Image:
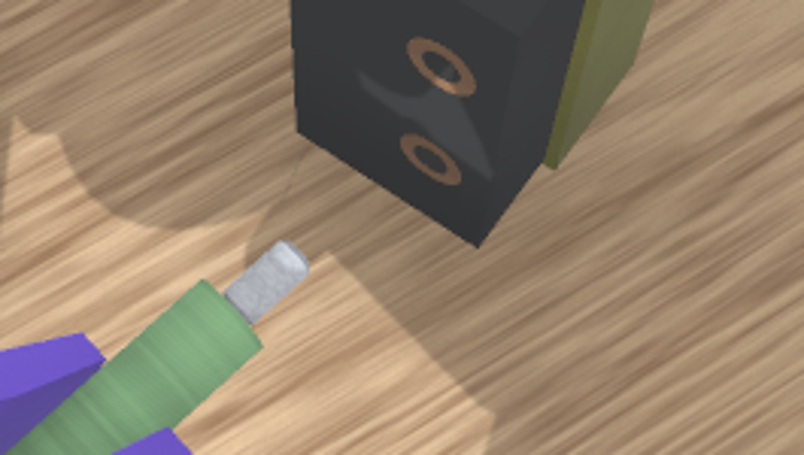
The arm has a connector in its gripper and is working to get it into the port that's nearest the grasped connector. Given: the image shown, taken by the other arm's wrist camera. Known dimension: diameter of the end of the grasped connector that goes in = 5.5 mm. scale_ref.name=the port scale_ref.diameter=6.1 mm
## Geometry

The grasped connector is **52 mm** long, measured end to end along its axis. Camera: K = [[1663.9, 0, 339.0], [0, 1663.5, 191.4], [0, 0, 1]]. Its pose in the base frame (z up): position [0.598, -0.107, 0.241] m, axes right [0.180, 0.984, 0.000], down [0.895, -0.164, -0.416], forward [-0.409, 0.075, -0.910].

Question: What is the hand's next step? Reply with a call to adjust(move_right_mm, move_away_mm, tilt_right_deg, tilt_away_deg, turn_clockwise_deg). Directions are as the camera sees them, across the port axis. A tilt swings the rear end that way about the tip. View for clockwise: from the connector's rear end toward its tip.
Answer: adjust(-0.4, 2.3, 10, -8, 0)
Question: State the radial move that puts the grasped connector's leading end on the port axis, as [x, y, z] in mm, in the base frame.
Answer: [-0.7, -0.7, -2.1]
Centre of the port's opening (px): (441, 67)
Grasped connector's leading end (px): (299, 253)
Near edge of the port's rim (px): (447, 59)
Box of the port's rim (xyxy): [422, 50, 460, 83]
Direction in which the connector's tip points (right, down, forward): [0.73, -0.65, 0.19]
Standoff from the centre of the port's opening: 32.6 mm
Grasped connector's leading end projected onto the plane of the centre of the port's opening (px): (448, 63)
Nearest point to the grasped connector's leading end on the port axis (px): (293, 255)
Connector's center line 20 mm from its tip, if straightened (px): (199, 379)
